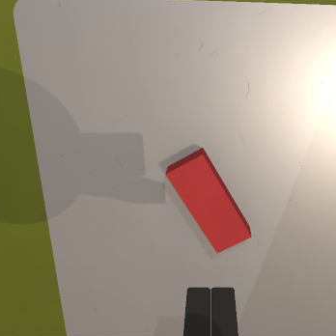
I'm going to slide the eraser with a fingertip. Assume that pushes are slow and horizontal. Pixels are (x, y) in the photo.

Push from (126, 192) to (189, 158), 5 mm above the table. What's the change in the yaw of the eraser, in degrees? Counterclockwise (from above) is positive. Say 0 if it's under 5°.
-33
